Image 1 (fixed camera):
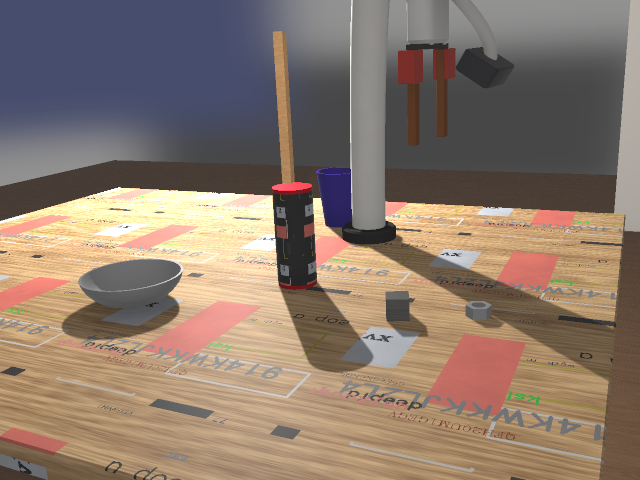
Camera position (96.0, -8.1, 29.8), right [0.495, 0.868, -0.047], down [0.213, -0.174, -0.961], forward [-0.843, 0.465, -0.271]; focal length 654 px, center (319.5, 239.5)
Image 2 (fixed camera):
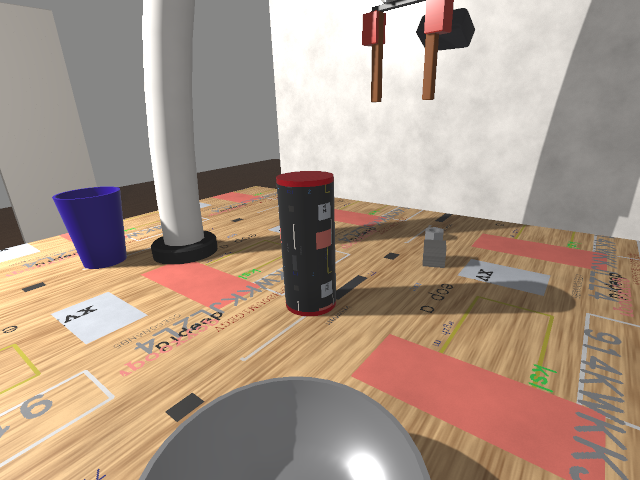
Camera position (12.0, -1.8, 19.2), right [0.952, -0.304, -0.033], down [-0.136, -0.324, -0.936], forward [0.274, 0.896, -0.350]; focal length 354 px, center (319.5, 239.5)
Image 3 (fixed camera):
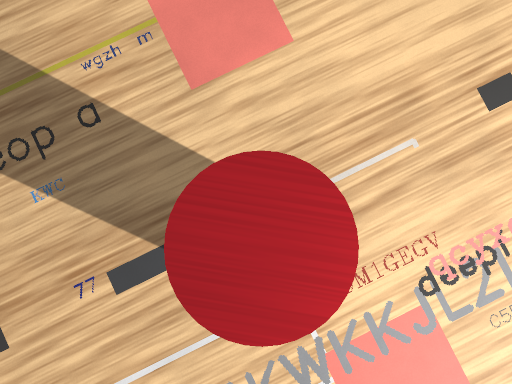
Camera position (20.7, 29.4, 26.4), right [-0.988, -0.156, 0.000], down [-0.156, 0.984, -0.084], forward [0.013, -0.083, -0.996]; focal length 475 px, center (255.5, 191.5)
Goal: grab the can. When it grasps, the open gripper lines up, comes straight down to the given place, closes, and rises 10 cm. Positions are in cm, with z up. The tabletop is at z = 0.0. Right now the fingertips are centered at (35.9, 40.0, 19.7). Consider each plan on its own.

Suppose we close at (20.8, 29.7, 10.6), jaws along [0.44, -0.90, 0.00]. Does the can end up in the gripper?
Yes

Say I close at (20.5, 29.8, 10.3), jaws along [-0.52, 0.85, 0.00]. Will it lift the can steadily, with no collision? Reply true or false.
true

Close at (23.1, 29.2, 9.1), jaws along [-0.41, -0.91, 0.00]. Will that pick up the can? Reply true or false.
false

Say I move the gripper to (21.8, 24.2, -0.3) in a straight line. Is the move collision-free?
No.

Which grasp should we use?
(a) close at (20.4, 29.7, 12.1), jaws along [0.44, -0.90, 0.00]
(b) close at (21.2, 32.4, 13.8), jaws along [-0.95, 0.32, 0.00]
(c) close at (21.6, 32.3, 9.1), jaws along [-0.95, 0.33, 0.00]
(a)

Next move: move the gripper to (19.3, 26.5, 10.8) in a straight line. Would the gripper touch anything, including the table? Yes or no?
Yes

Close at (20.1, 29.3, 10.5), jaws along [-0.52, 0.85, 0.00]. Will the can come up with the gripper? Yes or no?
Yes

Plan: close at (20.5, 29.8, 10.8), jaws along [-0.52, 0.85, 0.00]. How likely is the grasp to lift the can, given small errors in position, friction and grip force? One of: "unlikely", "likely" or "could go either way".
likely

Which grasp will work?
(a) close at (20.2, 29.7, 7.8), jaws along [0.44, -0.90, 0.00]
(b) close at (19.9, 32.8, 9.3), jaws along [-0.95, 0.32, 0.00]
(a)
